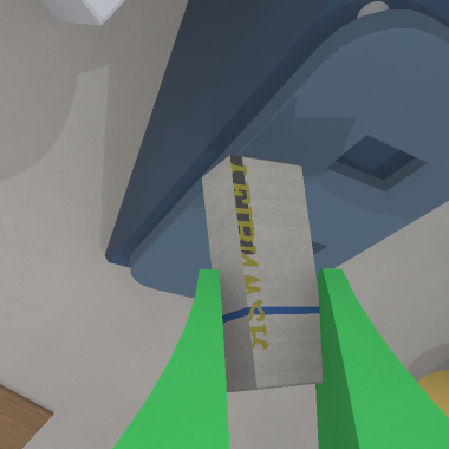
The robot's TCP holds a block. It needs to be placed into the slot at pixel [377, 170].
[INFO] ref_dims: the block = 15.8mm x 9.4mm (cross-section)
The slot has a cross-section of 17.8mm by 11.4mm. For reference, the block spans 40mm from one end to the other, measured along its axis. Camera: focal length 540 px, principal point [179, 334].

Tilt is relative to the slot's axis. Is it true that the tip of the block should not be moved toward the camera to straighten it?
Yes
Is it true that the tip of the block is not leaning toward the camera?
No
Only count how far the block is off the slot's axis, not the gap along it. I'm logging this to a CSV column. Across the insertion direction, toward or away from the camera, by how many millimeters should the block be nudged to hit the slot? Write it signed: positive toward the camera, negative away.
-20.7
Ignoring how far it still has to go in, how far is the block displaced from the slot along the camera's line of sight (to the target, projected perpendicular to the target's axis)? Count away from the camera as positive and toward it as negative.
-20.7 mm
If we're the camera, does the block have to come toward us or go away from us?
away from us
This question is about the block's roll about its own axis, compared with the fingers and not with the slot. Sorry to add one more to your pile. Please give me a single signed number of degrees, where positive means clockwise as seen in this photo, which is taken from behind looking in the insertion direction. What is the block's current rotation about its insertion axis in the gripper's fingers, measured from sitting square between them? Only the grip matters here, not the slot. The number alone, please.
28.1
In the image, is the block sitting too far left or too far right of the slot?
Left
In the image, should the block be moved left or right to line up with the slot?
Right
